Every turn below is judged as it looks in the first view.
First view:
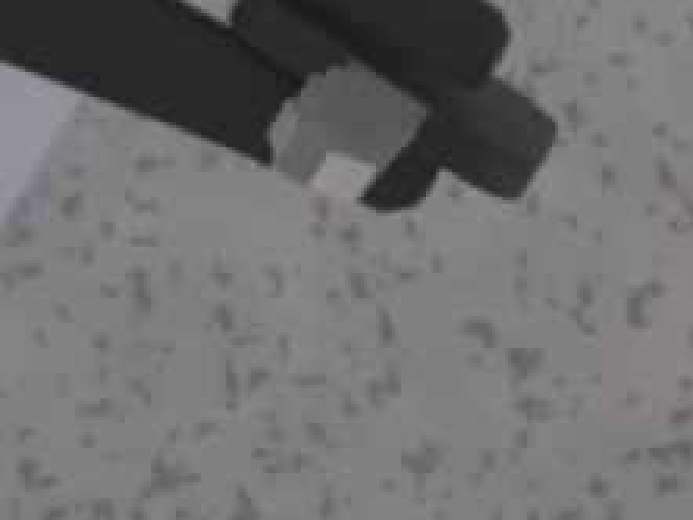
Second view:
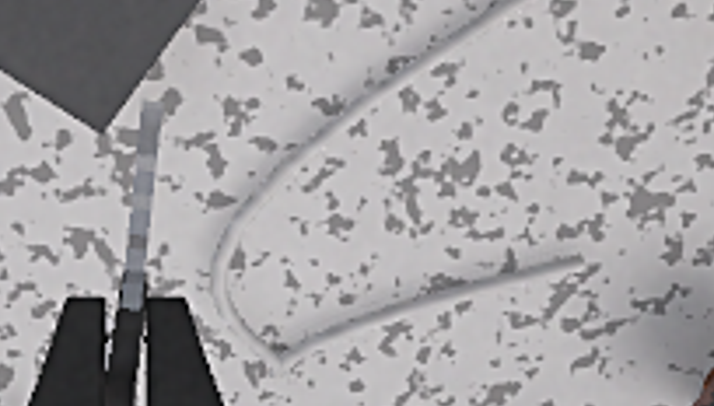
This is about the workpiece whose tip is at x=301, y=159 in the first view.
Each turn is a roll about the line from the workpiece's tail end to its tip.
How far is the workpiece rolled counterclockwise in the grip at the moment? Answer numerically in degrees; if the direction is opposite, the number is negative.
-4
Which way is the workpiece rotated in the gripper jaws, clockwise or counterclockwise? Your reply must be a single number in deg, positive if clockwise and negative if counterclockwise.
+4
